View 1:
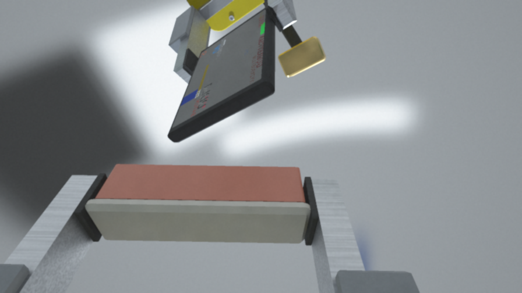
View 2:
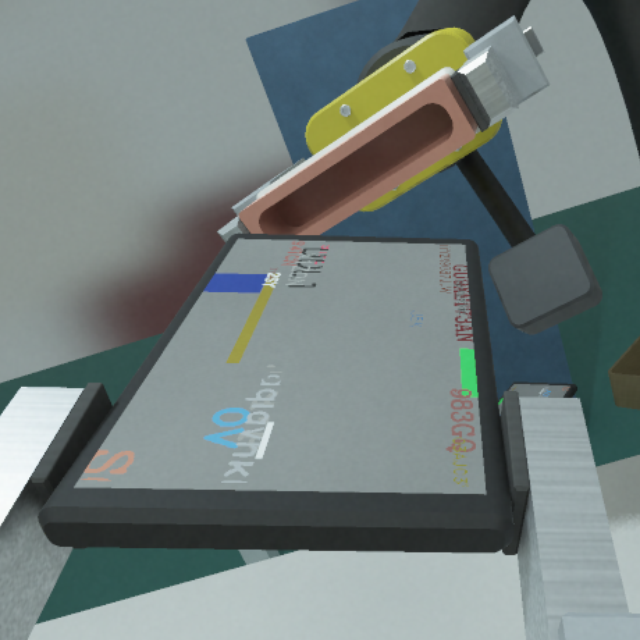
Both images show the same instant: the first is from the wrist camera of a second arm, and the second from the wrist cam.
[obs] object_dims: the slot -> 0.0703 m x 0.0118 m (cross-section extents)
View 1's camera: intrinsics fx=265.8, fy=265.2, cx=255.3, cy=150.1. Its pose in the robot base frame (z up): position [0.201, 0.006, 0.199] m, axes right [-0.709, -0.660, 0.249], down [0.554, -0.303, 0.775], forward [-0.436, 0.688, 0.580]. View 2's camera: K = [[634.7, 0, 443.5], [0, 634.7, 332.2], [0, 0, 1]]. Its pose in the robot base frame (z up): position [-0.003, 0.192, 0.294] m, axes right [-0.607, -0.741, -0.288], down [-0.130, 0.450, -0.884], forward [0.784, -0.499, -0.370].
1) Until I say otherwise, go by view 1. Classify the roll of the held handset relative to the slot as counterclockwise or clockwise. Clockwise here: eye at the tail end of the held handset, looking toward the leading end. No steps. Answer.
Clockwise
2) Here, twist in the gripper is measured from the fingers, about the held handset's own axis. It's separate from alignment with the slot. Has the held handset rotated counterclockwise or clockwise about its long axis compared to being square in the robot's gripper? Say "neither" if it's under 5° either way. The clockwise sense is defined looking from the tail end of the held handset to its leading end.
neither
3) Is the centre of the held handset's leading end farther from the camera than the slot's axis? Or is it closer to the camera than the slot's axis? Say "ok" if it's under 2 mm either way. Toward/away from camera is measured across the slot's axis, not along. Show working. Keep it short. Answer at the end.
View 1: leading end at [215, 117], slot at [209, 181]
View 2: leading end at [354, 247], slot at [351, 177]
Let g be the gap along the axis, d the offset away from view 1's camera, and s the offset to the right in view 1
s ≈ -3.6 mm
In view 1 it looks 31.4 mm out along the axis: 0.73 g - 0.68 d - 0.01 s = 31.4
In view 2 it looks 13.2 mm across the axis (right is positive): -1.0 d - 0.04 s = 13.2
Solving: g = 30.8 mm, d = -13.1 mm
Final answer: Closer
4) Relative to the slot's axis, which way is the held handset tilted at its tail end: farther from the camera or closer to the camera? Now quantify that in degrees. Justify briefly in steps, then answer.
Leading end at [215, 117]
50 mm back along its center line: [227, 66]
If it were straight, that would be at [225, 75]
The difference has a component of 10.1 px closer to the camera
At about 1.49 px/mm, that's 10.1 / 1.49 = 6.8 mm
Its tail end leans asin(6.8 / 50) = 8° that way, so its leading end points farther from the camera
Final answer: Closer, 8°
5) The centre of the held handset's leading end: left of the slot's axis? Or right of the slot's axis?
Left
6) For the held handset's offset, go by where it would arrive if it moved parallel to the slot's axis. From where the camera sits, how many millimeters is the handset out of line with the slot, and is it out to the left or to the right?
3.6 mm, to the left
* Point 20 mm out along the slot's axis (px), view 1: [215, 152]
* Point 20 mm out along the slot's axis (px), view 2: [335, 194]
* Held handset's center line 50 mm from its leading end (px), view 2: [326, 351]
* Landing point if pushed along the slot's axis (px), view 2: [376, 215]
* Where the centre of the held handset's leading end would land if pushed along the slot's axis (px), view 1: [205, 158]
